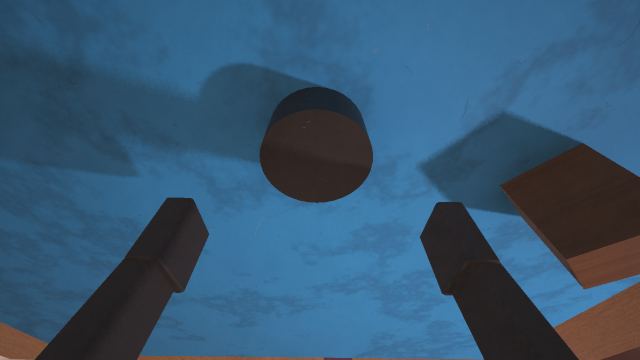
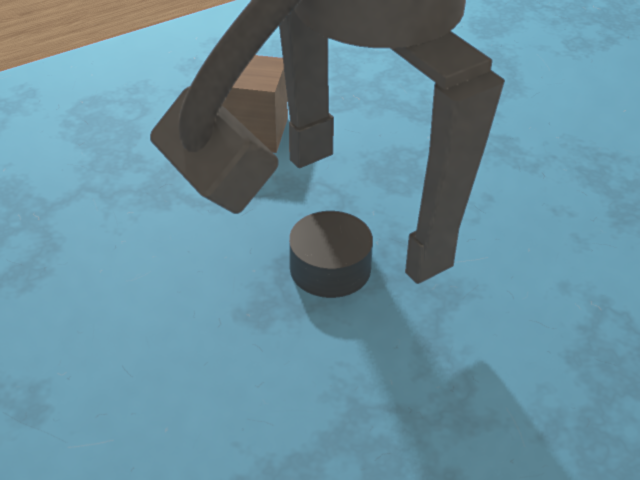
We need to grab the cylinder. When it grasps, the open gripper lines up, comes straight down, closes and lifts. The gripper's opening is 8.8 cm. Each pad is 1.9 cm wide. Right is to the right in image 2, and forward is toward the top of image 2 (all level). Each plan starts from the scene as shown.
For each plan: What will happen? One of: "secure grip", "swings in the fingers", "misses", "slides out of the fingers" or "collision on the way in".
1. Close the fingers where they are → misses
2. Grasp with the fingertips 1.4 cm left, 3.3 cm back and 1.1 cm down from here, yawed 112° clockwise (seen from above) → slides out of the fingers
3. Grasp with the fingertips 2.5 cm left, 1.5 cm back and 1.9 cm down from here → secure grip
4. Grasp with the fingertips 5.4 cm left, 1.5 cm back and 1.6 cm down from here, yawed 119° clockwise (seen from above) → collision on the way in
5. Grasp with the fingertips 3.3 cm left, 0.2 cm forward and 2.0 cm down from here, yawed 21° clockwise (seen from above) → secure grip
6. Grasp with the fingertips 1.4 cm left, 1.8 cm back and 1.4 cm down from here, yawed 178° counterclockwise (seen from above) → secure grip
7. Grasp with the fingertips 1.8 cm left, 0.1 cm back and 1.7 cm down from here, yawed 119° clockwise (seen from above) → secure grip
